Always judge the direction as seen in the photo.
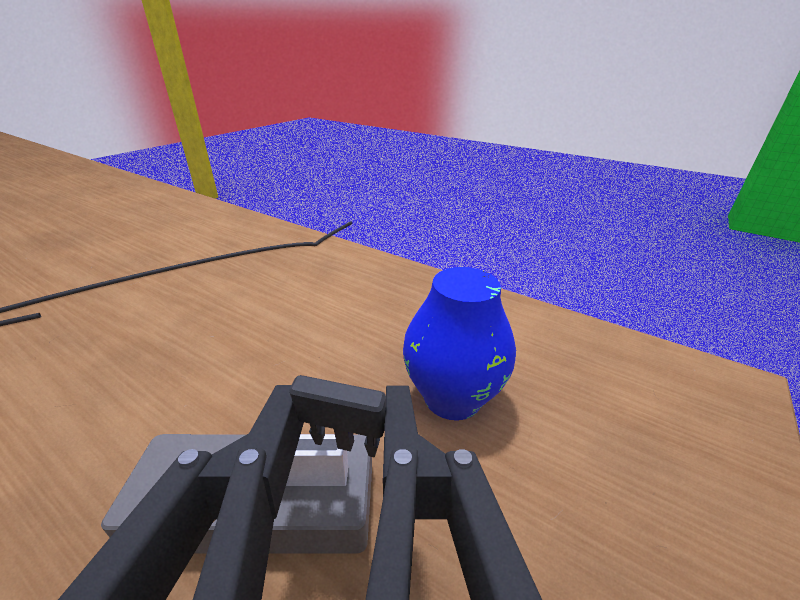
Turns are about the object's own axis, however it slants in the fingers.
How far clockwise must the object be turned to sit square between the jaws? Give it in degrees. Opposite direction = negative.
-13
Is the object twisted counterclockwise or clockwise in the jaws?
Clockwise
